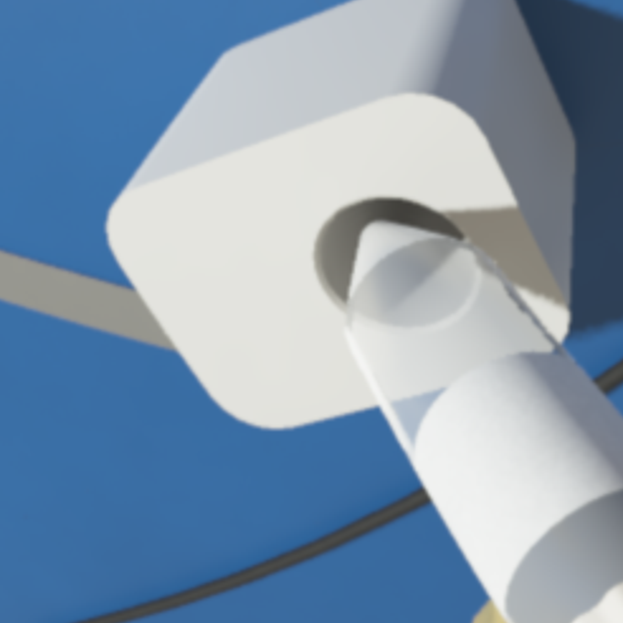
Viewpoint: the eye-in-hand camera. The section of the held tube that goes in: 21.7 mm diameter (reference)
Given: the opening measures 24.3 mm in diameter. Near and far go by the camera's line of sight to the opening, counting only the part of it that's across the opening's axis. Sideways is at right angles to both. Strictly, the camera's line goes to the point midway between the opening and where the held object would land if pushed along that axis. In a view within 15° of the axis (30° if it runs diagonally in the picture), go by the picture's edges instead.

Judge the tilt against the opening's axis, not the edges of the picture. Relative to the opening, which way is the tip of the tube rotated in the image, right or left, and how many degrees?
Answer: Left, 26 degrees
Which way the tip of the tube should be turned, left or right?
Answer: It should be turned to the right.
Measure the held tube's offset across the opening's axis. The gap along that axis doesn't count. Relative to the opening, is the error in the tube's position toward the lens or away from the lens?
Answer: Toward the lens
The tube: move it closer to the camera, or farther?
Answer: Farther
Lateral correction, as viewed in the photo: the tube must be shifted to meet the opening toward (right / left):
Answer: Right
